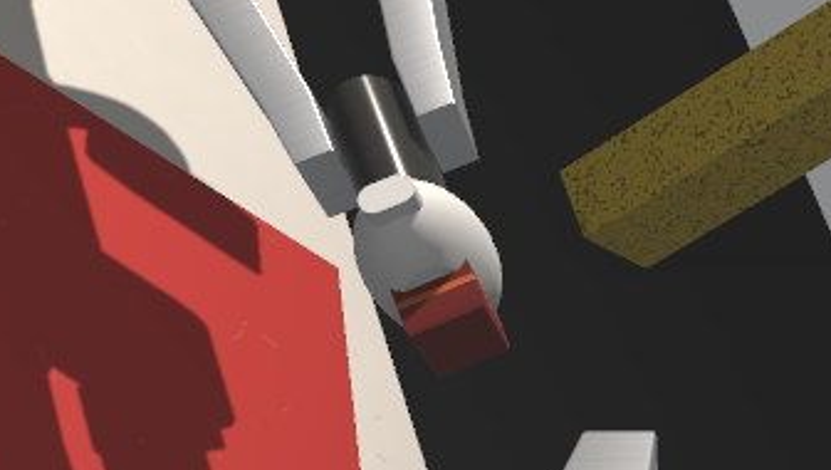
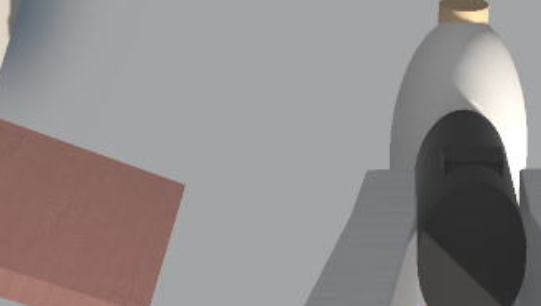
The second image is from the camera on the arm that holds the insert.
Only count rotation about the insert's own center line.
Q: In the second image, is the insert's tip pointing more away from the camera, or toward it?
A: Away

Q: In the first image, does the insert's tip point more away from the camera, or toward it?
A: Toward

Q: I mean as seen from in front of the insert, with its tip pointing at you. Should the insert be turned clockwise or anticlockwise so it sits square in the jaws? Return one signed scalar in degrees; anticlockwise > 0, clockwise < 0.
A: -2

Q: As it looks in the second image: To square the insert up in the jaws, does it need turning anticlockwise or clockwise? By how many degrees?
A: 2 deg anticlockwise
